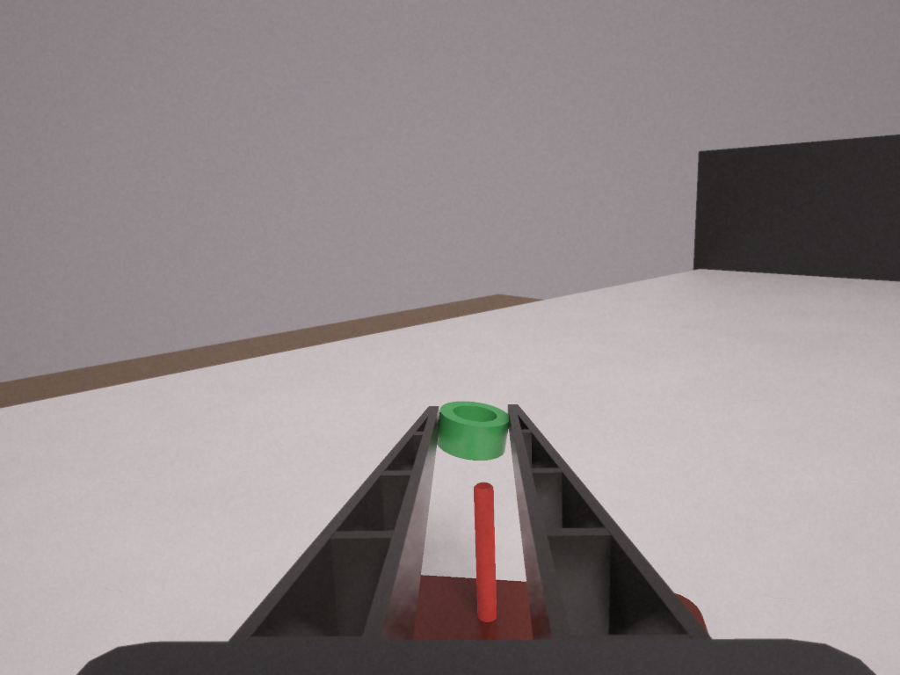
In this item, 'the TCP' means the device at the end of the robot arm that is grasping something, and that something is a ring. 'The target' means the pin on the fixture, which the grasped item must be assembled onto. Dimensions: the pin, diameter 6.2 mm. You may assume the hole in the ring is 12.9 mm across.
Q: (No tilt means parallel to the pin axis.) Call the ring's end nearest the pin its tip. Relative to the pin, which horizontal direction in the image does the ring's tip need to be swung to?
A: Right

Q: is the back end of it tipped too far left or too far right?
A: right

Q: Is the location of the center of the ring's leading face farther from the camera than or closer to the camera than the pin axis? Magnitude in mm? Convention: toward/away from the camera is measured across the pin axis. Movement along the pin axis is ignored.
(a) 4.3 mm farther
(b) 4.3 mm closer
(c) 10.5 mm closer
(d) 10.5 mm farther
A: b
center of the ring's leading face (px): [470, 446]
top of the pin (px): [483, 485]
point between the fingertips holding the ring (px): [473, 413]
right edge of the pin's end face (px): [491, 485]
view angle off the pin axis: 64°
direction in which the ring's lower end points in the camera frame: [-0.12, 0.97, 0.23]
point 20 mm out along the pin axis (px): [481, 423]
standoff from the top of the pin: 14.7 mm
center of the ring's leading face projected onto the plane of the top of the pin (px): [471, 492]
